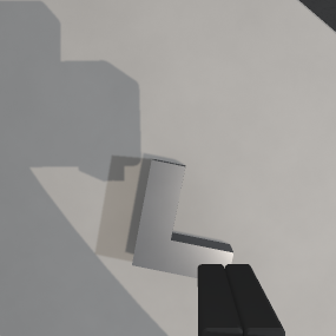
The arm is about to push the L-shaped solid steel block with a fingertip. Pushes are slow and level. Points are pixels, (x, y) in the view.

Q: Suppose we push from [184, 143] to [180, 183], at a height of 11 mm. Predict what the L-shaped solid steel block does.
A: It slides along with almost no turn.
